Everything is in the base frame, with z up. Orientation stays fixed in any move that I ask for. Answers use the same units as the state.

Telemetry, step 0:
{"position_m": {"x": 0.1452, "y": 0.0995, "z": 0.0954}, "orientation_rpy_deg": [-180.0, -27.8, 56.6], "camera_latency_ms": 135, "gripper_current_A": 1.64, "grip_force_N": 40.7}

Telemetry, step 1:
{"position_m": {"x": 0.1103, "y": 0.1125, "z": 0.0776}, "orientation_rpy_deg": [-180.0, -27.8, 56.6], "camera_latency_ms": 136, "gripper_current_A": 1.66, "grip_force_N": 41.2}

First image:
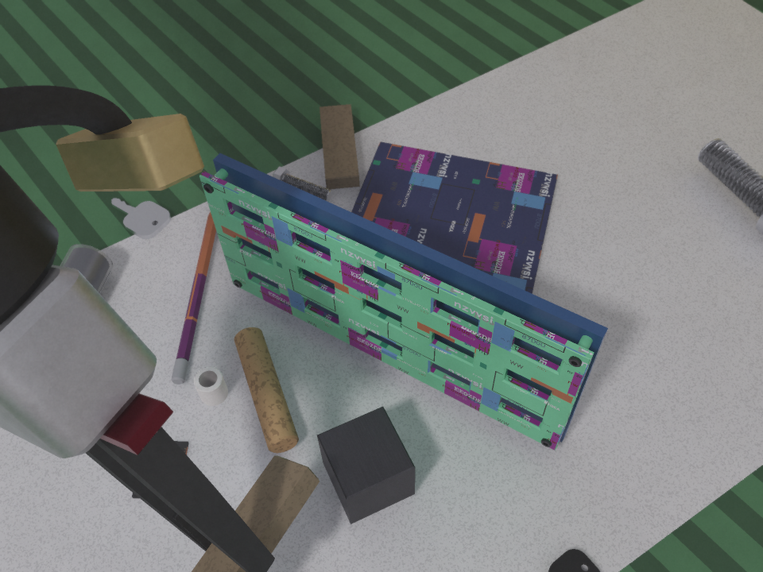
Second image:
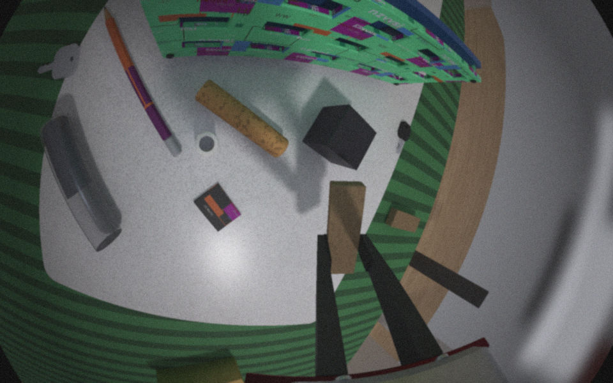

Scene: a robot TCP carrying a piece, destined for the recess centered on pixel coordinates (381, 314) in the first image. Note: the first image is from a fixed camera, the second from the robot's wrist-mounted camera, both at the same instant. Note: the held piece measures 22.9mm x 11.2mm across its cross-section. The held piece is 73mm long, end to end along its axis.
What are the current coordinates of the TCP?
{"x": 0.1103, "y": 0.1125, "z": 0.0776}

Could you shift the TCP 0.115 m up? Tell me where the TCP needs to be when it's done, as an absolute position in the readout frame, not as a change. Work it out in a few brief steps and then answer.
Now at {"x": 0.1103, "y": 0.1125, "z": 0.0776}
Move by {"x": 0.0000, "y": 0.0000, "z": 0.1150}
x: 0.1103 + 0.0000 = 0.1103
y: 0.1125 + 0.0000 = 0.1125
z: 0.0776 + 0.1150 = 0.1926
Answer: {"x": 0.1103, "y": 0.1125, "z": 0.1926}
